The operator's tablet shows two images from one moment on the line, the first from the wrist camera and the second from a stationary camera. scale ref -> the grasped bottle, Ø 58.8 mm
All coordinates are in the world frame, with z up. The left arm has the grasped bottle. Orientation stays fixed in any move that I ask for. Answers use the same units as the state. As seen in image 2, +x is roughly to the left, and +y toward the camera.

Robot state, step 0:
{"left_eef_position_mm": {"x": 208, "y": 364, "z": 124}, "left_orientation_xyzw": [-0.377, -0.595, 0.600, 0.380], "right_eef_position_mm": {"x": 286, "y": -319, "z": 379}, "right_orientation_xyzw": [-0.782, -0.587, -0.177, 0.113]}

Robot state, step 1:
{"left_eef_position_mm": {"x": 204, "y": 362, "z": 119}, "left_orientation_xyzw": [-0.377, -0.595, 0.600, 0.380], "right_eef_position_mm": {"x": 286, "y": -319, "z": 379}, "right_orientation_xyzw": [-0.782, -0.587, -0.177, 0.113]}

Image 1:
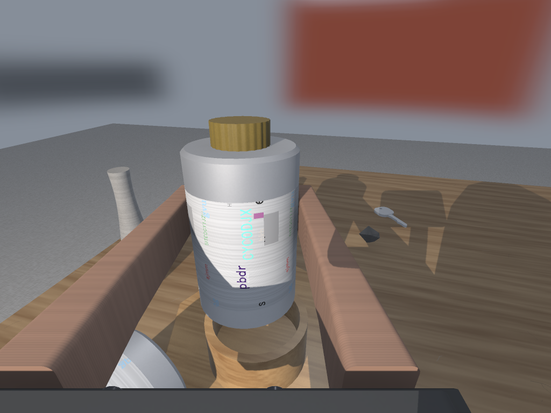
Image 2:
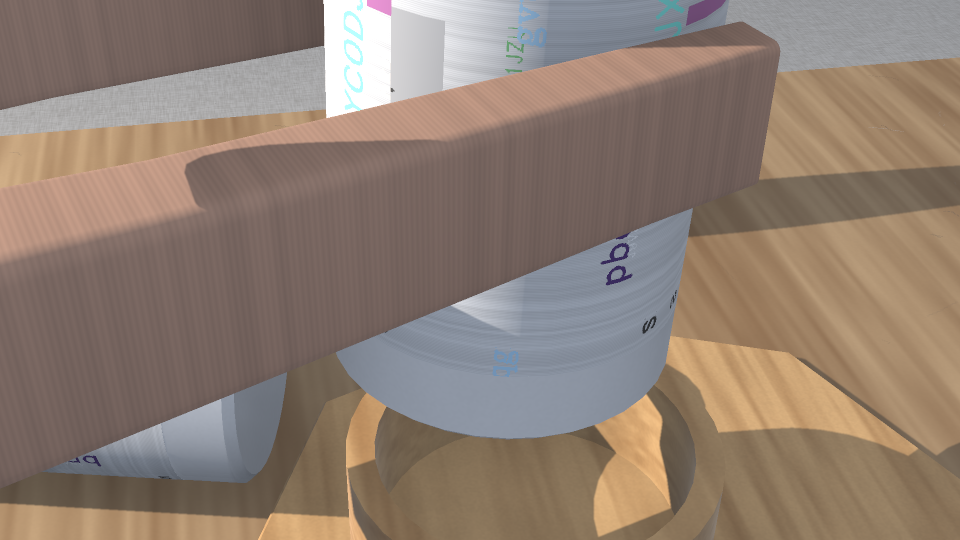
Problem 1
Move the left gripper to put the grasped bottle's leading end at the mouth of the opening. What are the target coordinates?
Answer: {"x": 197, "y": 363, "z": 94}

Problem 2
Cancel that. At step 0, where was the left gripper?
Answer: {"x": 208, "y": 364, "z": 124}

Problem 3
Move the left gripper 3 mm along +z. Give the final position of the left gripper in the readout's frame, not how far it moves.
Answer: {"x": 204, "y": 362, "z": 122}
